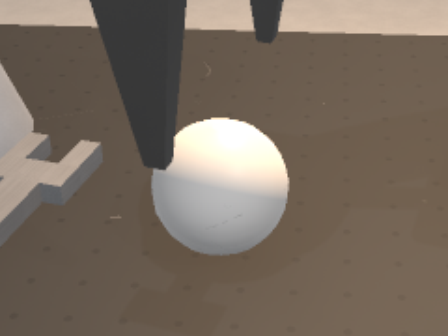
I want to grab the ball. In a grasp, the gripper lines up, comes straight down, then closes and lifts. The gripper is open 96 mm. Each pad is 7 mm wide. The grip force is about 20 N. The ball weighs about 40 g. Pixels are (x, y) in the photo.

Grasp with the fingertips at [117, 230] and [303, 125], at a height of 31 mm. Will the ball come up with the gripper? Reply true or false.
true
